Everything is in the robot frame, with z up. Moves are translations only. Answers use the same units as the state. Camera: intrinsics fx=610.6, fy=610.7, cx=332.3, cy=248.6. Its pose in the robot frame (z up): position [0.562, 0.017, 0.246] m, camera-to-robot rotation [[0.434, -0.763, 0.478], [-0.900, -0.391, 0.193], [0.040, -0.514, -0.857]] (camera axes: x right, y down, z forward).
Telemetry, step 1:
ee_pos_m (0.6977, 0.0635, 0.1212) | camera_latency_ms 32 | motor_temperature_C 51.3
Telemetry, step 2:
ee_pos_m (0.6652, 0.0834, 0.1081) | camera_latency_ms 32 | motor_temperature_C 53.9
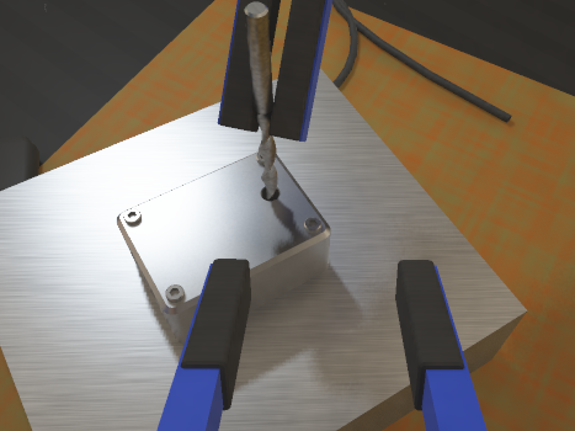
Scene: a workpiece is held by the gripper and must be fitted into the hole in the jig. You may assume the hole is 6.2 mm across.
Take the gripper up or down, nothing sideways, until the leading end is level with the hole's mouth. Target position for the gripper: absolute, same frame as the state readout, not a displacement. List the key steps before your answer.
Now at (0.6652, 0.0834, 0.1081)
Move by (0.0000, 0.0000, -0.0002)
x: 0.6652 + 0.0000 = 0.6652
y: 0.0834 + 0.0000 = 0.0834
z: 0.1081 - 0.0002 = 0.1079
Answer: (0.6652, 0.0834, 0.1079)
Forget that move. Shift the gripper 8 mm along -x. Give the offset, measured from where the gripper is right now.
(-0.0080, 0.0000, 0.0000)
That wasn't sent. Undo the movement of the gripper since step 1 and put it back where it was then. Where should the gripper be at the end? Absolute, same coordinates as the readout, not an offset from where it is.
(0.6977, 0.0635, 0.1212)
